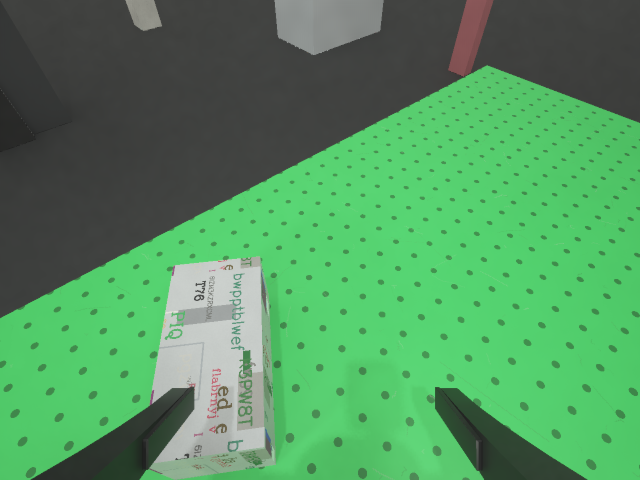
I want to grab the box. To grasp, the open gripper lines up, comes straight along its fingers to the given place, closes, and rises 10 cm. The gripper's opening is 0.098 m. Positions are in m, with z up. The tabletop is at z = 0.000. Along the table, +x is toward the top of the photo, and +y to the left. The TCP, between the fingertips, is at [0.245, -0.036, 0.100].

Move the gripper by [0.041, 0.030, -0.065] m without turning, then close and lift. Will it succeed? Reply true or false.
false

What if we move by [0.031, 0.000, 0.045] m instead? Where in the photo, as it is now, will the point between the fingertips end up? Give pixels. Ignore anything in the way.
[313, 270]

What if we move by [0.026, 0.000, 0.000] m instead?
[315, 337]

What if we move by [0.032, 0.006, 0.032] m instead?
[298, 287]

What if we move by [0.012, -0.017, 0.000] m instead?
[354, 368]
